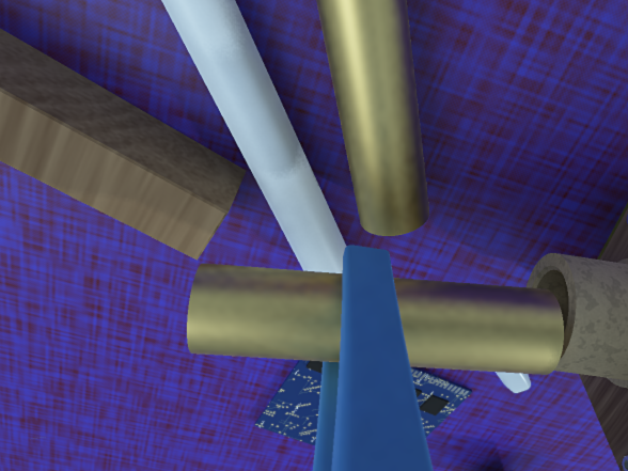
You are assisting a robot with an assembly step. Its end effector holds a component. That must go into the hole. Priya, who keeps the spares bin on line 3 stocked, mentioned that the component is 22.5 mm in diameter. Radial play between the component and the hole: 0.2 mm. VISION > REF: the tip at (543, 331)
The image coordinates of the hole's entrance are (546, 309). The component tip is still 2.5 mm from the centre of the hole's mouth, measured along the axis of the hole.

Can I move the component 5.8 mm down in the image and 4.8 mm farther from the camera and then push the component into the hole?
Not yet. That move goes the wrong way. Tilt the component's rear end 4° up in the image, pivoting on its tip. Shift the component 5.8 mm up in the image and 4.8 mm farther from the camera. Then push it straight in.

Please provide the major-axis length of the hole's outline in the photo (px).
82

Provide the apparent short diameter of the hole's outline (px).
38

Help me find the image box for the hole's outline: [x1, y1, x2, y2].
[528, 269, 566, 351]

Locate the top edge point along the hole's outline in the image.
(549, 269)

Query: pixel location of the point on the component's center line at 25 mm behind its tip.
(451, 324)

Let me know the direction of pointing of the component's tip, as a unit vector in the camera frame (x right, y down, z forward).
[0.99, 0.08, 0.09]

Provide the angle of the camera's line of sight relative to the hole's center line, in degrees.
64

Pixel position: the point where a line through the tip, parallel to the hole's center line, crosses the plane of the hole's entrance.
(552, 332)
